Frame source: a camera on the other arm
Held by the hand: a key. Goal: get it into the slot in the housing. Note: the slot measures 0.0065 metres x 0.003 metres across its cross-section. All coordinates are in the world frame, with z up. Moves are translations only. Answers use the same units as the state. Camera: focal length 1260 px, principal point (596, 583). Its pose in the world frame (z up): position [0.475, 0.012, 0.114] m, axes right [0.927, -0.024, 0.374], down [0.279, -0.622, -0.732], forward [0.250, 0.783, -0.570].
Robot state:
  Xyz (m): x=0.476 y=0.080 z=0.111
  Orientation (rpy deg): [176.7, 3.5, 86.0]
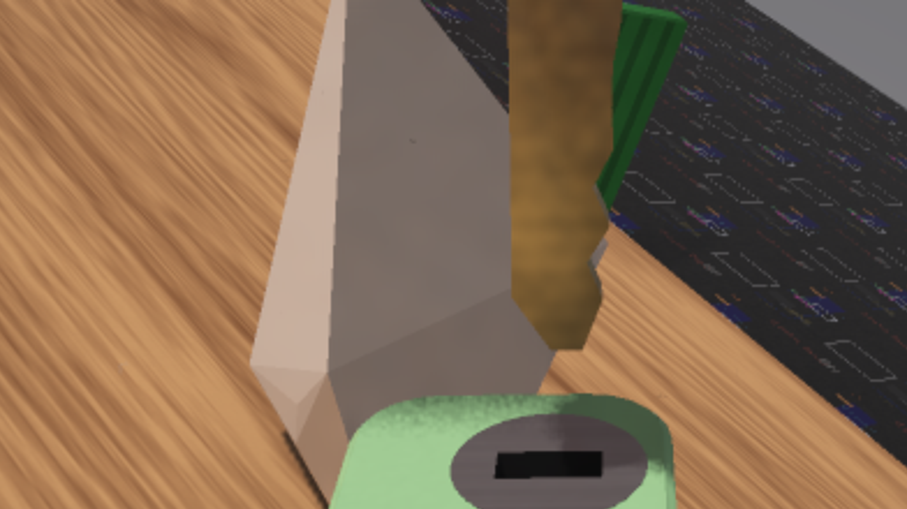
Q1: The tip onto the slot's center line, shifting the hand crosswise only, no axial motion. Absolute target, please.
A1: x=0.475 y=0.080 z=0.110
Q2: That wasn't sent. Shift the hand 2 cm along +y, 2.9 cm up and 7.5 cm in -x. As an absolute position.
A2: x=0.401 y=0.100 z=0.140
